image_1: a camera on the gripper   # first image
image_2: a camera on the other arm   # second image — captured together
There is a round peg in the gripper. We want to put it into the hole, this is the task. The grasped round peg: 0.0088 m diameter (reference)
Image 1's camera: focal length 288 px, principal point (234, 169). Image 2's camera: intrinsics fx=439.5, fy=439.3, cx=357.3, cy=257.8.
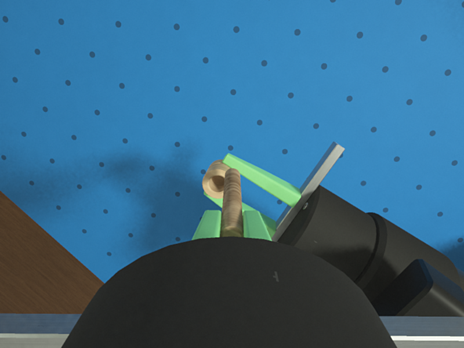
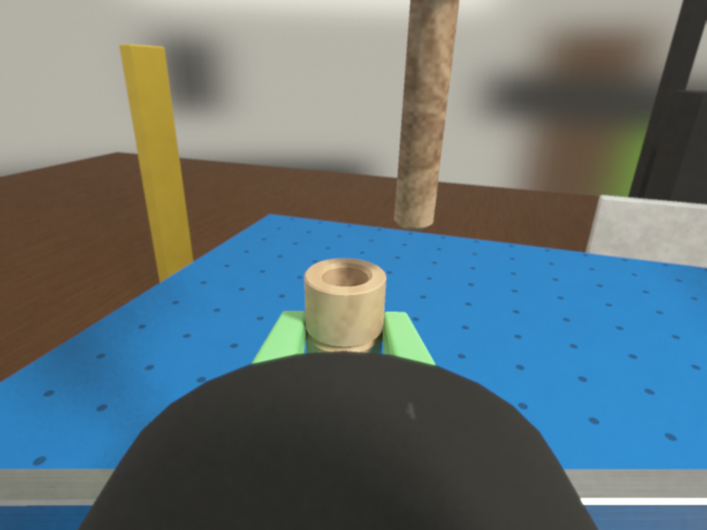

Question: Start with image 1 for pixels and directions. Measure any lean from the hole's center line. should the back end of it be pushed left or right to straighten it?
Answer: left
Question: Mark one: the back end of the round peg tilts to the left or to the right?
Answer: right
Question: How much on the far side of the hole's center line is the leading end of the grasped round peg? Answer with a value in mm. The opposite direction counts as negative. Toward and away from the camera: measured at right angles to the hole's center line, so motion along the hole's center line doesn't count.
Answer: -14
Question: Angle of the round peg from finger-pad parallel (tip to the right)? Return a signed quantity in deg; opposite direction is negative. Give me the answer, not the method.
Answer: 0
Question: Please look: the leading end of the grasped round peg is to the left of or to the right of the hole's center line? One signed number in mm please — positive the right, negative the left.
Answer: 7
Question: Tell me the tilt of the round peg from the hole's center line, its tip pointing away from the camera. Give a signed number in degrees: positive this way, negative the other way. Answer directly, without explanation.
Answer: -1
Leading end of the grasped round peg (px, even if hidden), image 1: (232, 174)
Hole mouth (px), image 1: (217, 184)
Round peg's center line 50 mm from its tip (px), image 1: (232, 216)
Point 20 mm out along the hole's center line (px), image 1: (213, 196)
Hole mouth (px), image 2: (345, 274)
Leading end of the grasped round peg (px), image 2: (413, 223)
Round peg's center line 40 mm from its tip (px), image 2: (432, 23)
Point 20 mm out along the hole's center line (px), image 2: (346, 195)
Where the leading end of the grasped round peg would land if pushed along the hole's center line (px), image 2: (408, 281)
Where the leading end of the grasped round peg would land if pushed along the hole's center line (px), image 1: (234, 167)
